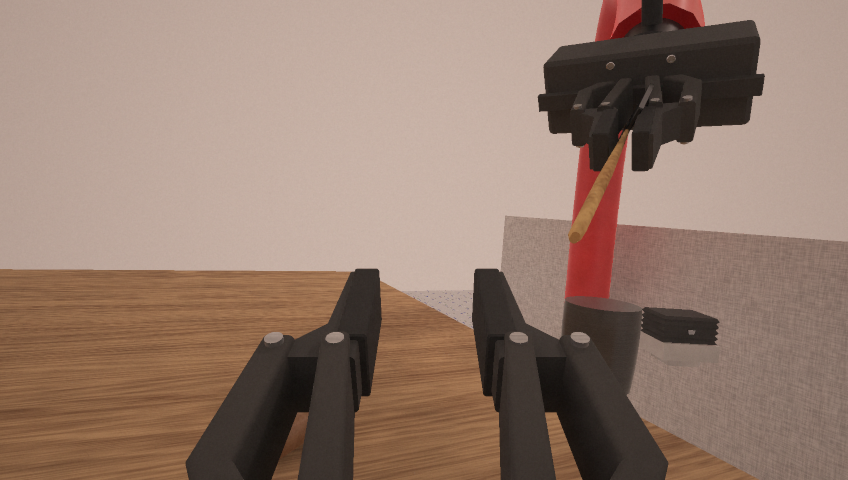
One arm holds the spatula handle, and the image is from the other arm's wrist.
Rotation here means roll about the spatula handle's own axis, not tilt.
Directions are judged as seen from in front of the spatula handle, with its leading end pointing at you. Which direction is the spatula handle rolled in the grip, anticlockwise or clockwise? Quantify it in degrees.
clockwise, 28.1°

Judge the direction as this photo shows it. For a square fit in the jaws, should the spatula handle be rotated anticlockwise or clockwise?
anticlockwise

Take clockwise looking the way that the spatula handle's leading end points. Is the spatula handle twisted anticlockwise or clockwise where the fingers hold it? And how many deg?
anticlockwise, 28.1°
